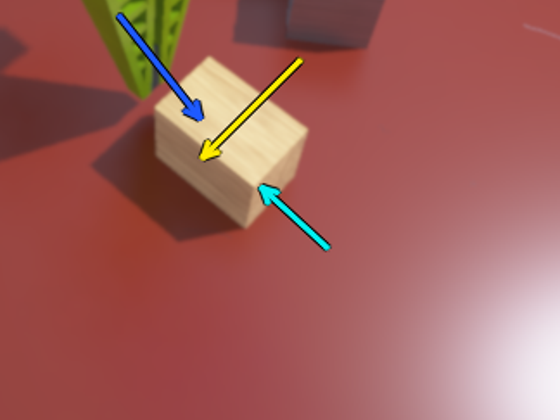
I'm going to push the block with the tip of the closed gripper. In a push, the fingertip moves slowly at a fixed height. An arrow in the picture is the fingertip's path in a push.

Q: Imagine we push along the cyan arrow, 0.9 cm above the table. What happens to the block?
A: It slides along with almost no turn.
